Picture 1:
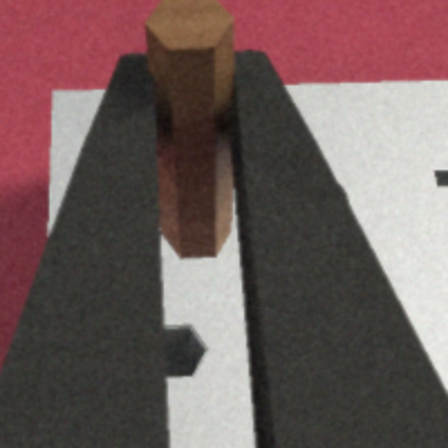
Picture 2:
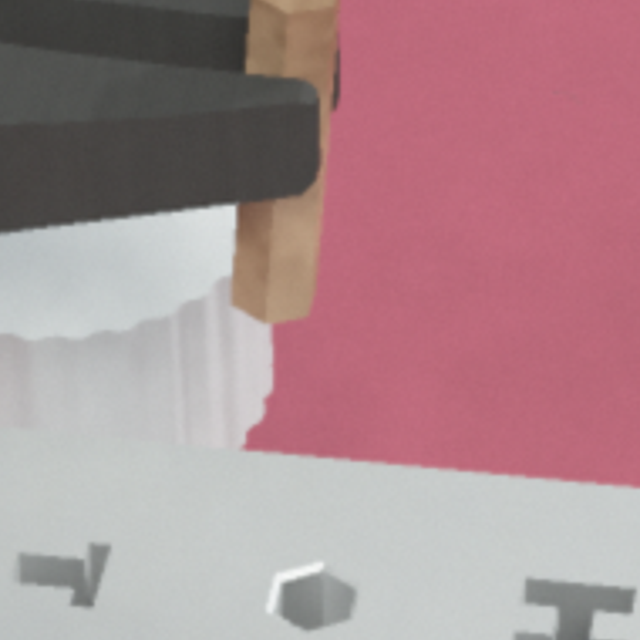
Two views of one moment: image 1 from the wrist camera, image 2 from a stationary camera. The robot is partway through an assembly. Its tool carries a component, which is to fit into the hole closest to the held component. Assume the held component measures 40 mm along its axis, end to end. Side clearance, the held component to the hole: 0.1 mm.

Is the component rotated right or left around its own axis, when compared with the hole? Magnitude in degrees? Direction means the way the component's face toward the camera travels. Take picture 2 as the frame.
0°
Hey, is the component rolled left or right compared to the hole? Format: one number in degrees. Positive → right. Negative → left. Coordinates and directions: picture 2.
0
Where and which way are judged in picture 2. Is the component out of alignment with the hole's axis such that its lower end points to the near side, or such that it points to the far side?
Near side
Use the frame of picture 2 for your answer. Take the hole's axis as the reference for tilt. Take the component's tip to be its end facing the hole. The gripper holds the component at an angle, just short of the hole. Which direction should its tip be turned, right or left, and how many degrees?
Right, 5 degrees
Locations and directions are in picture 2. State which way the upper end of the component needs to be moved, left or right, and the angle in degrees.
Left, 5 degrees
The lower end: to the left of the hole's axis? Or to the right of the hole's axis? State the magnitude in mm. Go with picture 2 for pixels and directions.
3.1 mm left
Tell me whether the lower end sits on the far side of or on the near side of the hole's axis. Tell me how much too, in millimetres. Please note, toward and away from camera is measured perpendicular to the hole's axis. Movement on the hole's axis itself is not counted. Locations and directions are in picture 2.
1.3 mm to the near side
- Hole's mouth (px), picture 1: (176, 350)
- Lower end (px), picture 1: (196, 232)
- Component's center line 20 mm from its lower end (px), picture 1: (193, 137)
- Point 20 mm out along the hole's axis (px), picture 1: (178, 297)
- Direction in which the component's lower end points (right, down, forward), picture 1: [0.04, 0.66, 0.75]
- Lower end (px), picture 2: (273, 296)
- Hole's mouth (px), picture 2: (314, 597)
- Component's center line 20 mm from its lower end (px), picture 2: (284, 143)
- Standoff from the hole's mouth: 45.1 mm
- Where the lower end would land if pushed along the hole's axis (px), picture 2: (286, 606)
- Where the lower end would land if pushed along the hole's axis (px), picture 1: (188, 366)
